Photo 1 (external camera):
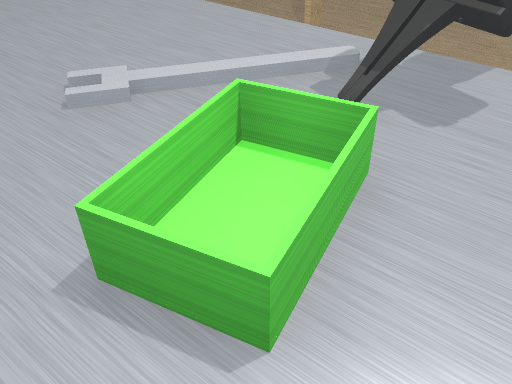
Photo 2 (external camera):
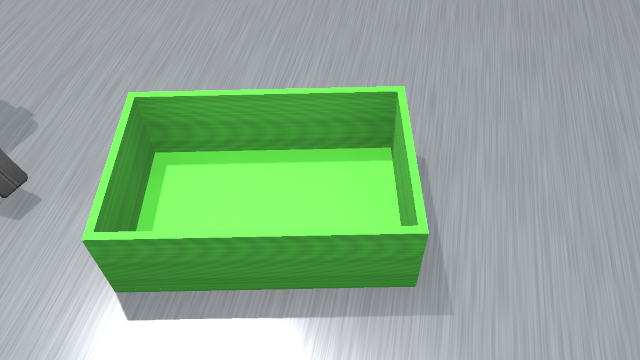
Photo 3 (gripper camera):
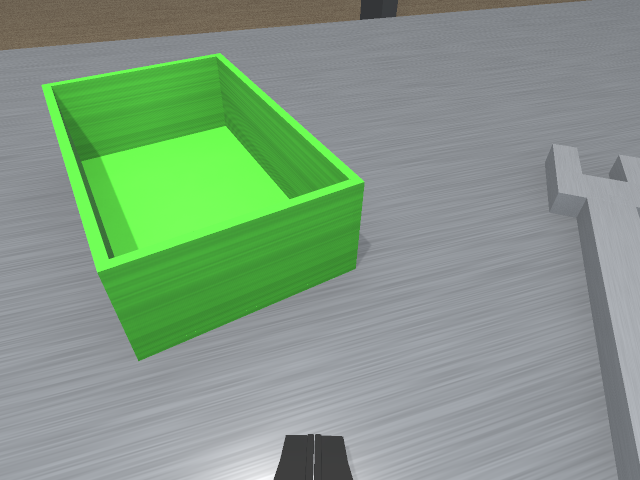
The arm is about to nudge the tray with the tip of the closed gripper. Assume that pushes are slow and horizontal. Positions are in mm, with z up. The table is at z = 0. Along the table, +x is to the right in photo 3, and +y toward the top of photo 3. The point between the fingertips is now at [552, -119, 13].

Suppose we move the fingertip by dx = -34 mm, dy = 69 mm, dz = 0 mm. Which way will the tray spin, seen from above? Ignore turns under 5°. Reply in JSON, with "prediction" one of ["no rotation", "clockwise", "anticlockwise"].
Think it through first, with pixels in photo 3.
The push goes from [314, 443] to [230, 267].
In photo 3, it goes mostly up.
The center of mass is at [191, 182]. Projected to the push's height, it's at [192, 188].
The push's line passes through the center of mass.
Pushing up, through the center of mass, slides it with almost no turn.
Answer: {"prediction": "no rotation"}

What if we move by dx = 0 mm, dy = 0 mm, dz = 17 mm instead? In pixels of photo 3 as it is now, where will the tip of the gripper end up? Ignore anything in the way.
[314, 415]

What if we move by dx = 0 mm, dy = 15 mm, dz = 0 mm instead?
[314, 392]
